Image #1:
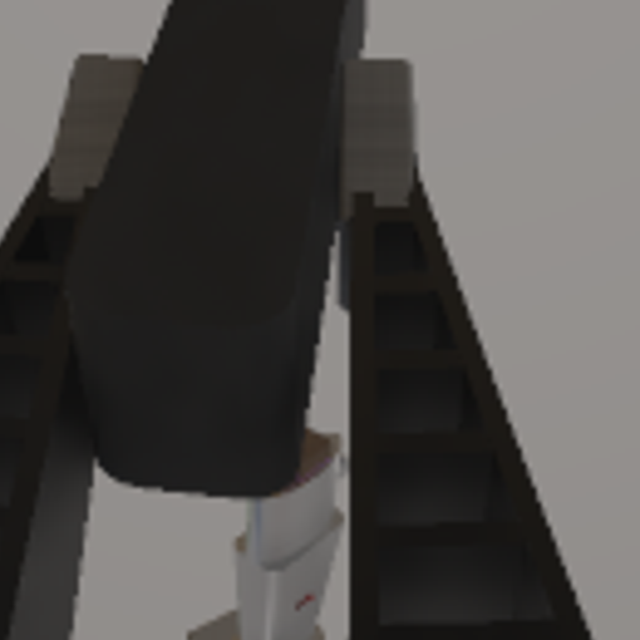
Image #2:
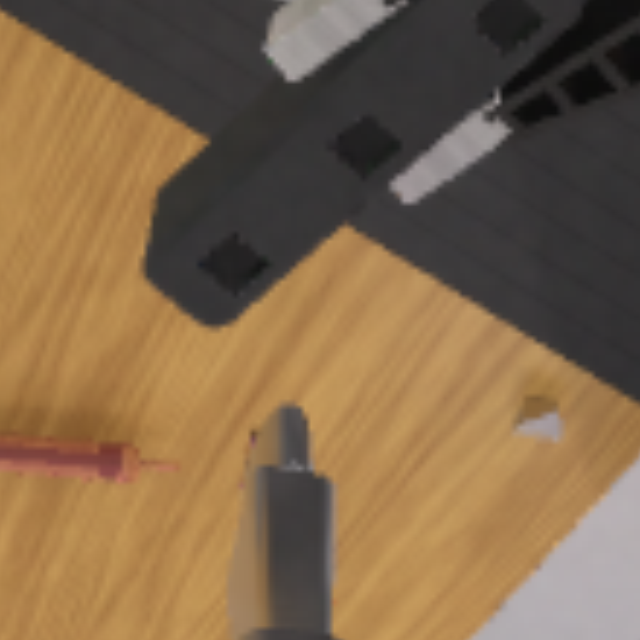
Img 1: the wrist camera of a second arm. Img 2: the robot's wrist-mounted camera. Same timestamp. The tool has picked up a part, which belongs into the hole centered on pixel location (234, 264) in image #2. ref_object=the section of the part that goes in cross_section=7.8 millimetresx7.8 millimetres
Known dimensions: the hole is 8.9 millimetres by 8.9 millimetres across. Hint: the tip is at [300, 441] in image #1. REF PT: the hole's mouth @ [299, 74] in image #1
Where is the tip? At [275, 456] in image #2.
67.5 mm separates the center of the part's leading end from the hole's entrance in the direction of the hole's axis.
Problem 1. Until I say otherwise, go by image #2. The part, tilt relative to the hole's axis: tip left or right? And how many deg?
left, 2°
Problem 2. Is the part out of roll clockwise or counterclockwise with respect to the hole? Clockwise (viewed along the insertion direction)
counterclockwise
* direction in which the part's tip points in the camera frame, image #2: [-0.10, -0.31, 0.95]
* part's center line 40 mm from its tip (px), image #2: [282, 617]
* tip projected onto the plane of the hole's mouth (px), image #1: [292, 126]
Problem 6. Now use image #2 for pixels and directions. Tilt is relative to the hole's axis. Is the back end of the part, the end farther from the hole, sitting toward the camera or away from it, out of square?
Toward the camera
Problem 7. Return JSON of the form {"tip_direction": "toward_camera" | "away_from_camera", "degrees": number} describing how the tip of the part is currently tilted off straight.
{"tip_direction": "away_from_camera", "degrees": 9}
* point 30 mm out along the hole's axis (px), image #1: [302, 229]
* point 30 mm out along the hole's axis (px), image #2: [225, 358]
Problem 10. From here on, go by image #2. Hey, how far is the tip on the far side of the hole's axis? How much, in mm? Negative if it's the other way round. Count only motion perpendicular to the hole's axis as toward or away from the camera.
-9.2
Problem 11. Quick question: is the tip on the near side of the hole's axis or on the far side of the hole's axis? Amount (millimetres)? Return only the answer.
near side, 9.2 mm
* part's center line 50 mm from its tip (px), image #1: [279, 624]
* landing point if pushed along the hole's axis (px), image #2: [286, 222]
